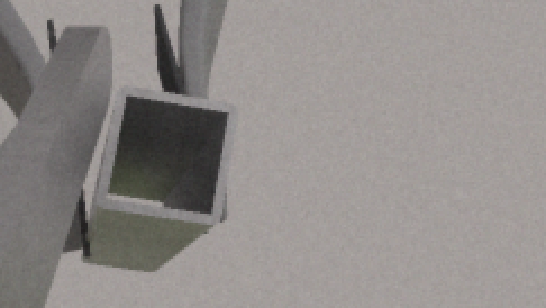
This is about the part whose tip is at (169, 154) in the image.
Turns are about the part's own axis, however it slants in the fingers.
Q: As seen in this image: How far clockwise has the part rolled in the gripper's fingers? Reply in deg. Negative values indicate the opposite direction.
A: +20
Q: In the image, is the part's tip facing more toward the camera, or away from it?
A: toward
